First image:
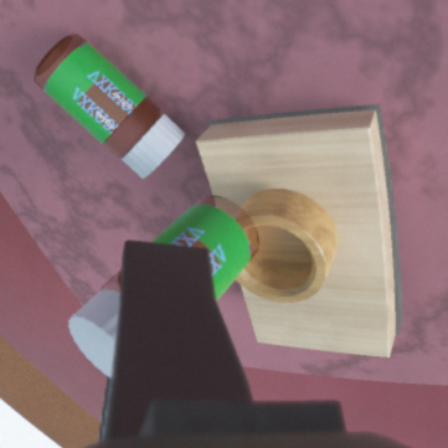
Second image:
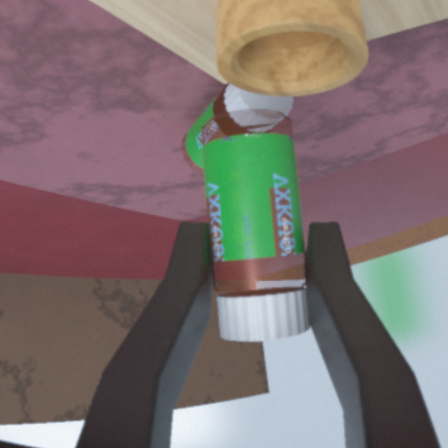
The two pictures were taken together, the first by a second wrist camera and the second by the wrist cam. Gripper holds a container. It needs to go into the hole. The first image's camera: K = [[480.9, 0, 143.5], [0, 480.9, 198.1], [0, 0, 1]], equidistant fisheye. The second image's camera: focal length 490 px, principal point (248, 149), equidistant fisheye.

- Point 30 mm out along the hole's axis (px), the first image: (240, 318)
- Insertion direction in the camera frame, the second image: [-0.02, -0.94, 0.33]
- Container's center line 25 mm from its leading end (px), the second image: (253, 202)
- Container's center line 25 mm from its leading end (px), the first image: (185, 270)
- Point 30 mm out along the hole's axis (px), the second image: (299, 169)
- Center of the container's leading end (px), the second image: (245, 120)
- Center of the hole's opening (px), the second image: (292, 64)

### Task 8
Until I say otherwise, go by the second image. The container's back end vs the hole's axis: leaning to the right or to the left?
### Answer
Right

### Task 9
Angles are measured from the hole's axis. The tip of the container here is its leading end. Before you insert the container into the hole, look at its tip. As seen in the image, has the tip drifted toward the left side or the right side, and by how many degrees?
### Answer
The left side, 3 degrees
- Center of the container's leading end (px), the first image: (227, 226)
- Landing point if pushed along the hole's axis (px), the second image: (245, 95)

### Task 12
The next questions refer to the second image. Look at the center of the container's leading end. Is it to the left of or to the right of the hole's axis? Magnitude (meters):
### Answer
0.0142 m left

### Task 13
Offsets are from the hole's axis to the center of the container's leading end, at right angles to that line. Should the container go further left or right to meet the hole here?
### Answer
right
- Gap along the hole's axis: 0.0082 m

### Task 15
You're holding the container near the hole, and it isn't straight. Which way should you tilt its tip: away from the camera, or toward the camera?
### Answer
away

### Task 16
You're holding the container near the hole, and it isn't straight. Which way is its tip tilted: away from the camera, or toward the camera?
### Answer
toward
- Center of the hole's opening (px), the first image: (272, 262)

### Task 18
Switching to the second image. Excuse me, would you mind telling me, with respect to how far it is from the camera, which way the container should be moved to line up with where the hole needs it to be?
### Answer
Nearer the camera
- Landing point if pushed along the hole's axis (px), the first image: (236, 213)

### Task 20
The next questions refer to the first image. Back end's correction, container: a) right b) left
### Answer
a

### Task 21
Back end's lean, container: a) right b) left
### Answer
b

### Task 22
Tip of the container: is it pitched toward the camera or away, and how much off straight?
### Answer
Toward, 4°

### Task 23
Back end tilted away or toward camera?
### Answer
away

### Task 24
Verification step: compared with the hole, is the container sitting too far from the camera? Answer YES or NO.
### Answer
NO
